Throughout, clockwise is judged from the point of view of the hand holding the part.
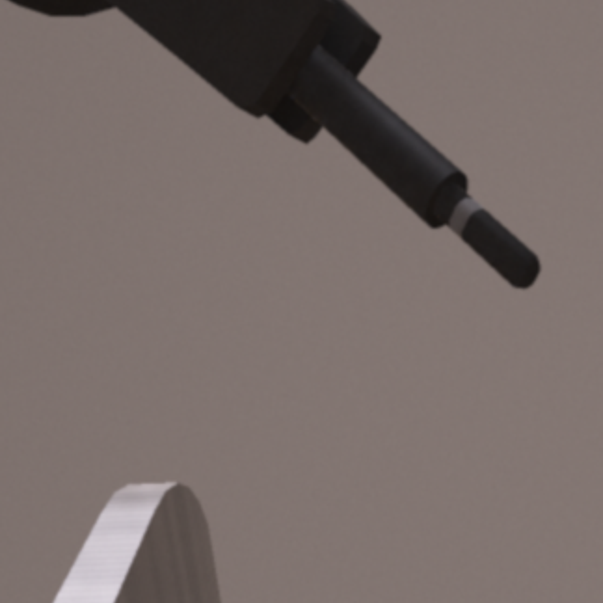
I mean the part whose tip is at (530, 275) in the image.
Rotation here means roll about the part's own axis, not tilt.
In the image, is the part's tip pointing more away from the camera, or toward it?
toward

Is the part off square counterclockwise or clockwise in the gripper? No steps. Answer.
clockwise

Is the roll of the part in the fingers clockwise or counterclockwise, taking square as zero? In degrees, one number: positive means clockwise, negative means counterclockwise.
15
